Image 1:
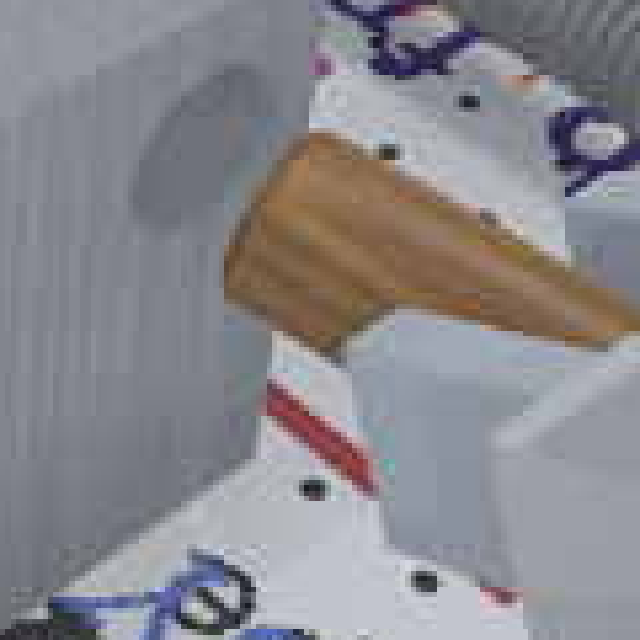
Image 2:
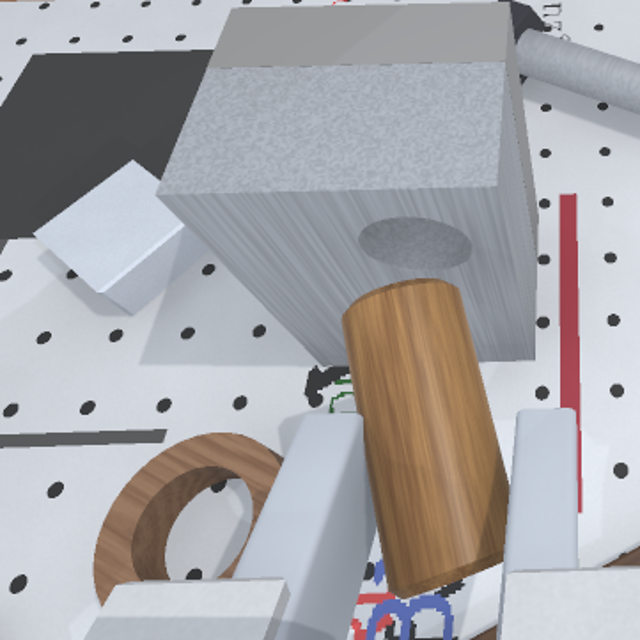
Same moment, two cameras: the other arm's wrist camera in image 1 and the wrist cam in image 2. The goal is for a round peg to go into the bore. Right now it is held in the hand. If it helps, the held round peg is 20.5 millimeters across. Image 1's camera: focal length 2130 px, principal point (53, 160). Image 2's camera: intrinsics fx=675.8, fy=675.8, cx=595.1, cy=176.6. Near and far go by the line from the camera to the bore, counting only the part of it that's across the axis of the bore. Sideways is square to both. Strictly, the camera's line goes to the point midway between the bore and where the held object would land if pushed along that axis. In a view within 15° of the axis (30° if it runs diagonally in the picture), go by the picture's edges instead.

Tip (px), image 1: (264, 207)
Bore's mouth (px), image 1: (203, 149)
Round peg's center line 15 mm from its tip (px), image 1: (391, 281)
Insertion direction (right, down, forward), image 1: [-0.66, -0.52, 0.55]
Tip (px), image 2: (400, 298)
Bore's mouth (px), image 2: (416, 246)
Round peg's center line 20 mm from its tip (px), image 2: (425, 411)
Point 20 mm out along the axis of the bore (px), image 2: (401, 350)
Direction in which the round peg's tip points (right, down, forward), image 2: [-0.32, -0.86, 0.40]
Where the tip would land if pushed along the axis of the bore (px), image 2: (408, 246)
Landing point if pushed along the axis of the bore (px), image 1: (193, 154)

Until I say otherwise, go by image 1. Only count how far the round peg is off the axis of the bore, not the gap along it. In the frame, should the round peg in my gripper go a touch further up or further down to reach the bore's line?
up

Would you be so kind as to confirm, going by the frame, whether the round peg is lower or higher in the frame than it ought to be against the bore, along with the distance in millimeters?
Lower, 1 mm

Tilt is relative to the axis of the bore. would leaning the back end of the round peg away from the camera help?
no

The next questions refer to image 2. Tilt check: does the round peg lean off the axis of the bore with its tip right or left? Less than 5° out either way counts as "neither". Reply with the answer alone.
Left

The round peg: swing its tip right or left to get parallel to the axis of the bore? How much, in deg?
18.9° right
